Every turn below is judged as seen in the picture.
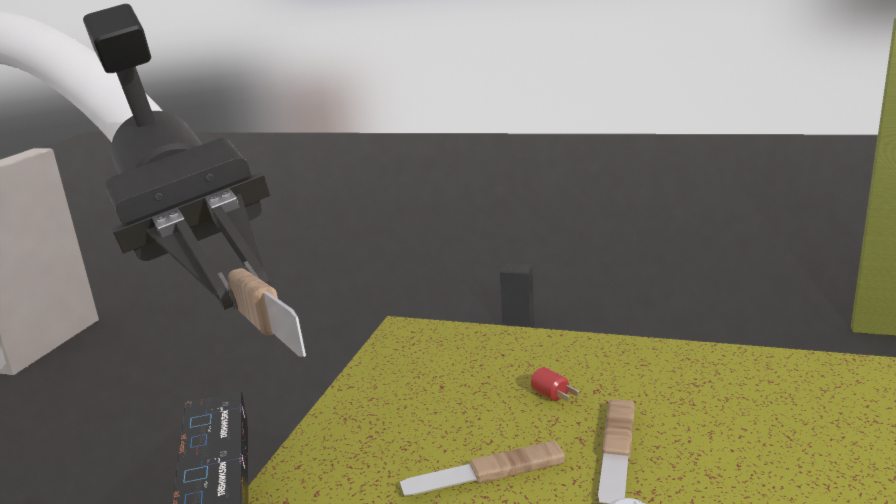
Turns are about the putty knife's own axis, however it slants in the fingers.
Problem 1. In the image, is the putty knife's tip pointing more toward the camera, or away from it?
Toward

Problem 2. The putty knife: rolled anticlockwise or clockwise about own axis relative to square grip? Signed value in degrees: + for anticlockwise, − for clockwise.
-10
